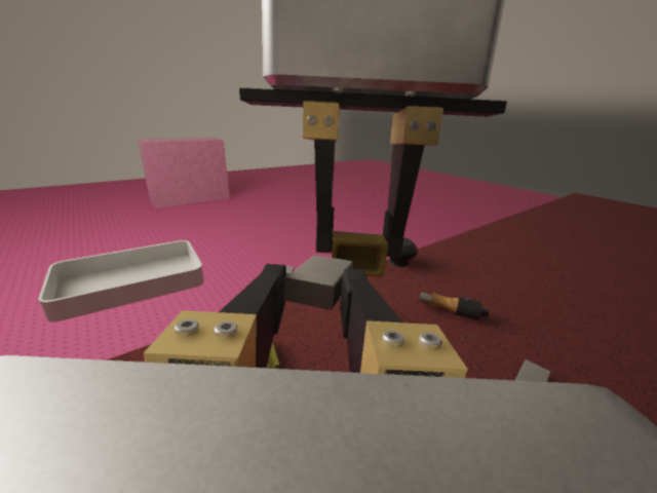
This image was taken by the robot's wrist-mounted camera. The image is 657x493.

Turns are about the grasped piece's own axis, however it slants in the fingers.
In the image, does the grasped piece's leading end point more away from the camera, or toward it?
Away
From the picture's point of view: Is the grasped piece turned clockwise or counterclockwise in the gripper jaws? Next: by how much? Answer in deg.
0 degrees
